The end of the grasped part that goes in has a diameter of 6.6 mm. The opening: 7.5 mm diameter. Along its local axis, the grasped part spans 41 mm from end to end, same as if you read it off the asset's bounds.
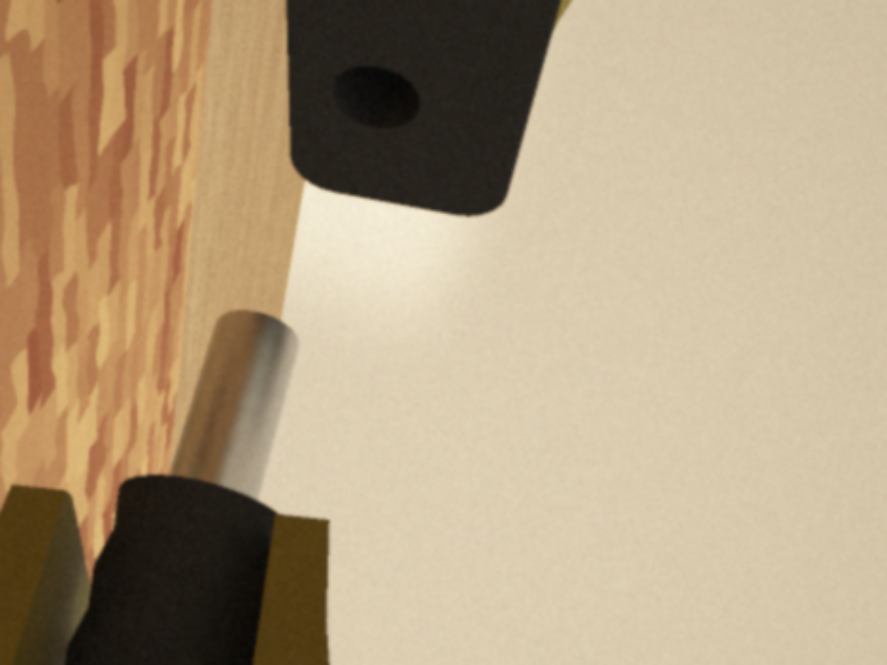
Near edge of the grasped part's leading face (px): (262, 311)
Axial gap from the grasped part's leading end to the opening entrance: 0.024 m
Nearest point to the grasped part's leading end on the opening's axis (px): (316, 349)
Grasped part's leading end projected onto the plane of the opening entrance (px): (323, 81)
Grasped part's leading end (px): (258, 333)
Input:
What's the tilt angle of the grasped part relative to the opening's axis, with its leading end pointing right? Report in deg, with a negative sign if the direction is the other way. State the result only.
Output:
1
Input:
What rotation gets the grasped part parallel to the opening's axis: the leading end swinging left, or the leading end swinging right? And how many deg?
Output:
1 degree left
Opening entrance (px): (375, 98)
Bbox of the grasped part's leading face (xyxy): [215, 308, 300, 356]
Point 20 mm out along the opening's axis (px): (327, 304)
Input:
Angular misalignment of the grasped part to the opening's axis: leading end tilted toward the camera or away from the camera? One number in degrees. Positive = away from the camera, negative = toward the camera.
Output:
2
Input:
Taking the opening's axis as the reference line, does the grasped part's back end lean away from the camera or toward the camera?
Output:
Toward
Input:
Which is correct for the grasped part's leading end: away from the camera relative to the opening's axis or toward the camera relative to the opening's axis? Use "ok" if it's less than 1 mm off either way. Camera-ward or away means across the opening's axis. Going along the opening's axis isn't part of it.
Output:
ok
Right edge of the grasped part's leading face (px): (300, 345)
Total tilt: 2 degrees
